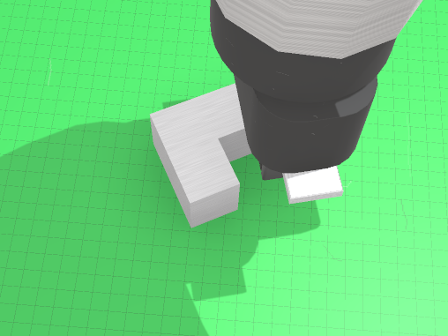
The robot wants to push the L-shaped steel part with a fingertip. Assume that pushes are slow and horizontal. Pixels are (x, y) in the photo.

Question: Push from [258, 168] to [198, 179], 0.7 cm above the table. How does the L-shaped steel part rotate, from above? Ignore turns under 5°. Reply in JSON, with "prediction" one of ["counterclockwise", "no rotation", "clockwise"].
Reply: {"prediction": "clockwise"}
